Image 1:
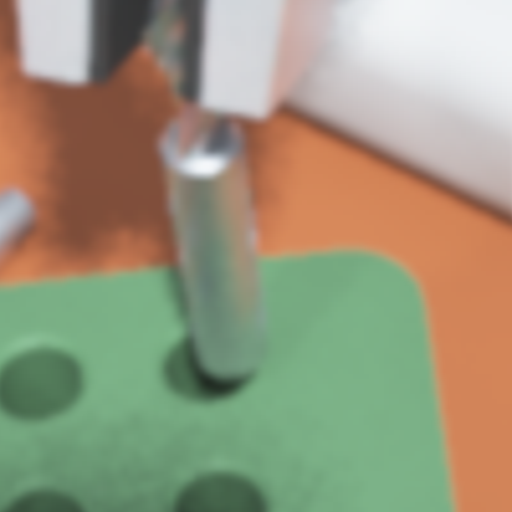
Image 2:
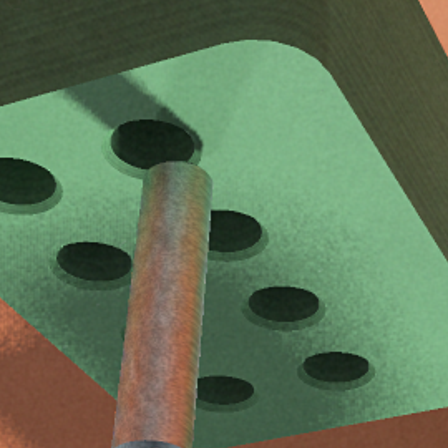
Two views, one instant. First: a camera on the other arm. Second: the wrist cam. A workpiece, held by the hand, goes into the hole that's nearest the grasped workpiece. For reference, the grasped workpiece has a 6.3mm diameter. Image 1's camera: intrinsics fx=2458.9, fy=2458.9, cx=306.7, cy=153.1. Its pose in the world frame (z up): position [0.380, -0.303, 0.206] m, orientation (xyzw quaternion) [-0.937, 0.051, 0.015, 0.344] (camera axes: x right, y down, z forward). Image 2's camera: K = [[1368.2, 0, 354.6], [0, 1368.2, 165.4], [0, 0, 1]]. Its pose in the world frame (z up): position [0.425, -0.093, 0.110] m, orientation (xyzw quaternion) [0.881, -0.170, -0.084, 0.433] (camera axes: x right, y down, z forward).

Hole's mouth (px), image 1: [207, 359]
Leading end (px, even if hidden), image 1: [232, 351]
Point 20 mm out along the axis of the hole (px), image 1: [184, 215]
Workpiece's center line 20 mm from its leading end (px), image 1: [211, 204]
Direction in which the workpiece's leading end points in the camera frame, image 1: [0.06, 0.64, 0.76]
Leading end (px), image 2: [178, 177]
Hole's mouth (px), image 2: [151, 151]
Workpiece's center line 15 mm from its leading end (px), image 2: [164, 318]
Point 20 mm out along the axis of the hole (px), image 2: [129, 339]
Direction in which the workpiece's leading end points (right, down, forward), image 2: [0.00, -0.79, 0.61]
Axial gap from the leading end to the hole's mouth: 2.7 mm
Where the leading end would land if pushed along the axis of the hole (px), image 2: [181, 153]
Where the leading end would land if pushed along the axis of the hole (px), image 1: [235, 369]

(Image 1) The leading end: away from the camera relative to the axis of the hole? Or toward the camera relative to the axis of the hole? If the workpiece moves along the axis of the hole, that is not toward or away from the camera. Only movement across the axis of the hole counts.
Toward

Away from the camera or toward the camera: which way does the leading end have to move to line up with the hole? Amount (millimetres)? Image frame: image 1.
1.5 mm away

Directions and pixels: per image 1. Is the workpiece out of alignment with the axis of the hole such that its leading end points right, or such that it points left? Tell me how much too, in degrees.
0°

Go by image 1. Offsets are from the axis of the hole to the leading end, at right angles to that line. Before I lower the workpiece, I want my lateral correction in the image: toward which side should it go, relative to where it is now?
The left.

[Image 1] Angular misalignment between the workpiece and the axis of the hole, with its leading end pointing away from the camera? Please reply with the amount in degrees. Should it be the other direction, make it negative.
0

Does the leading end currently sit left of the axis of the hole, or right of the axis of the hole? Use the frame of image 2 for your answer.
Right

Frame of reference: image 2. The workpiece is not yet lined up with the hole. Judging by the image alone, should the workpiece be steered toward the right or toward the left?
Toward the left
